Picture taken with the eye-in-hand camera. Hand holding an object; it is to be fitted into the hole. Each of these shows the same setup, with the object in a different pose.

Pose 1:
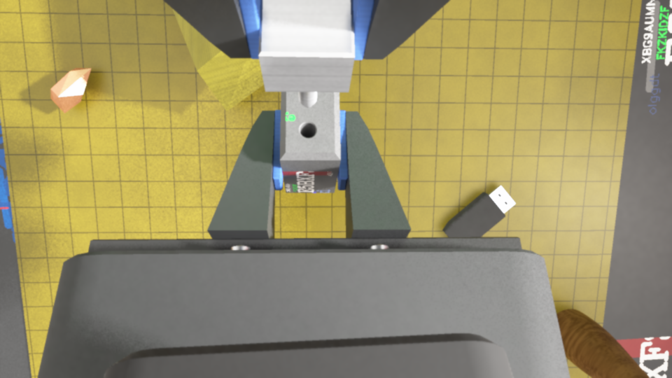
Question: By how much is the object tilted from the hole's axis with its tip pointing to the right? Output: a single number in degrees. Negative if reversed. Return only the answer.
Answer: 0
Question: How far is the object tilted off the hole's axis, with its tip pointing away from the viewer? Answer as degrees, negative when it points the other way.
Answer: 0
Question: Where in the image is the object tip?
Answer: [307, 103]

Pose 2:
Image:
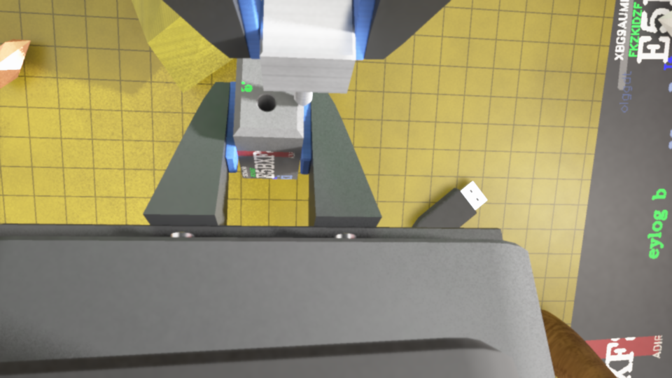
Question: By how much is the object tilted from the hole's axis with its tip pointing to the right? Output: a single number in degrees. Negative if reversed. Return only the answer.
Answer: 2
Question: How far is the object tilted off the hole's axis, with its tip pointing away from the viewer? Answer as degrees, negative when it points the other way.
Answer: 1
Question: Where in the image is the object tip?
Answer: [302, 101]

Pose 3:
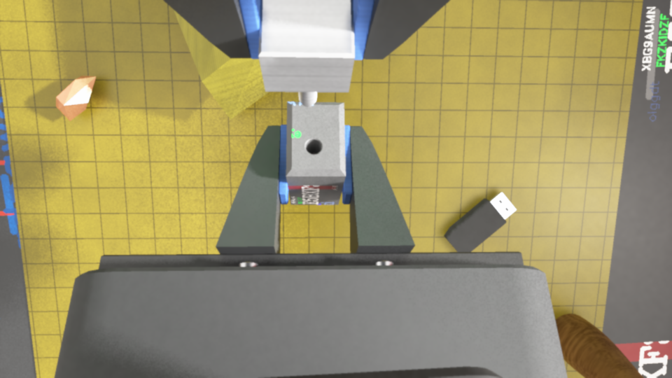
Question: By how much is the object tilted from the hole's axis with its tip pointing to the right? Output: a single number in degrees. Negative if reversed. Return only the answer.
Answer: 0
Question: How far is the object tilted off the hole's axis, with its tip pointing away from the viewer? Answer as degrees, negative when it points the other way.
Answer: 0
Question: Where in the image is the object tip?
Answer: [307, 102]

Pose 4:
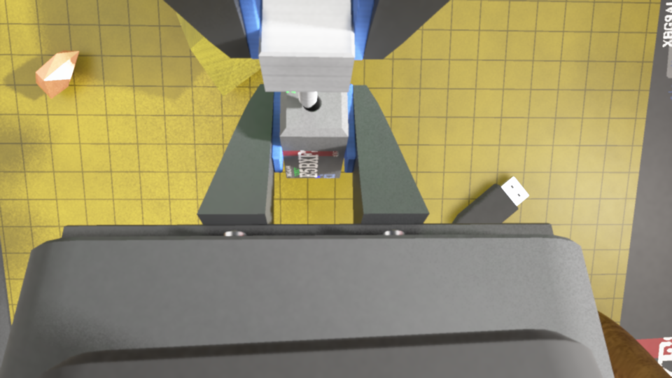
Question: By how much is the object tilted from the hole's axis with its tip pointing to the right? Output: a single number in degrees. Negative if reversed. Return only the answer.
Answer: 0
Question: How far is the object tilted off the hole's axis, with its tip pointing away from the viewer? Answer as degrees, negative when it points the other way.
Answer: 0
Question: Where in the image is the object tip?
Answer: [307, 103]

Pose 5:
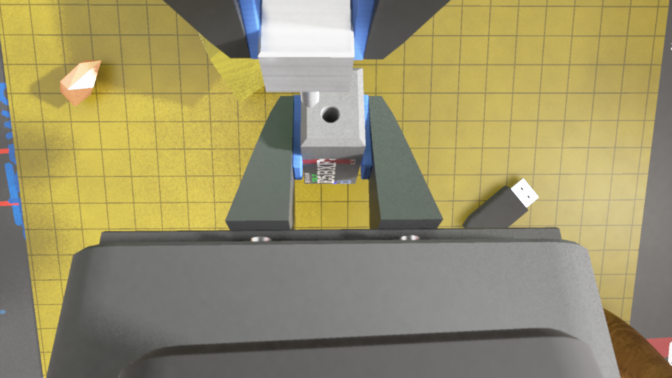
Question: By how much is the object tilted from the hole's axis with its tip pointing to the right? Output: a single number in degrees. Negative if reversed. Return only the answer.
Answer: 0
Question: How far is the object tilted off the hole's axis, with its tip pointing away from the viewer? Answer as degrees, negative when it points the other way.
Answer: 0
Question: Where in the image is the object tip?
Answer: [309, 102]

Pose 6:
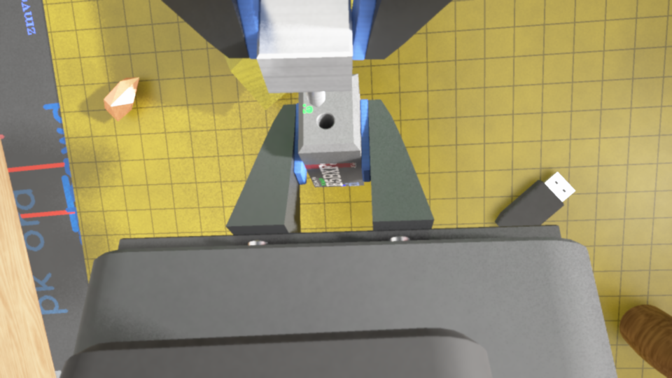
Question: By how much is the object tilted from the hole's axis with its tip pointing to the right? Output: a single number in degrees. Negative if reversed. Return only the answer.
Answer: -4
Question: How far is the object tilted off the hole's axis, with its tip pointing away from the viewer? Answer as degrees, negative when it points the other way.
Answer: 1
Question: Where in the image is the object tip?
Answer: [316, 102]

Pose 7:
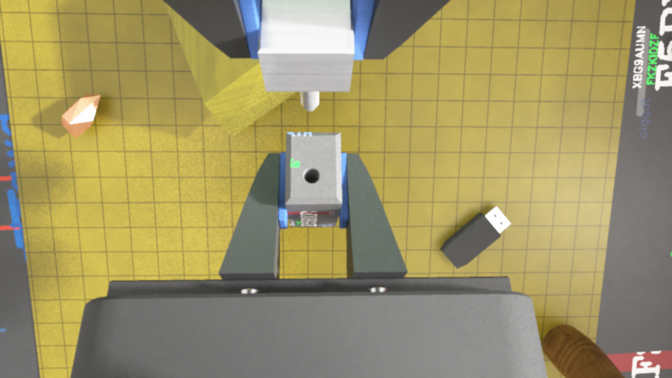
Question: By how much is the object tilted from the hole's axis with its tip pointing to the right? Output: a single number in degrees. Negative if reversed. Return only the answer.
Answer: 1
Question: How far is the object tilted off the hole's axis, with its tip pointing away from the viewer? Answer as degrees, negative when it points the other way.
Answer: -2
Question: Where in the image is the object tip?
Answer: [310, 106]
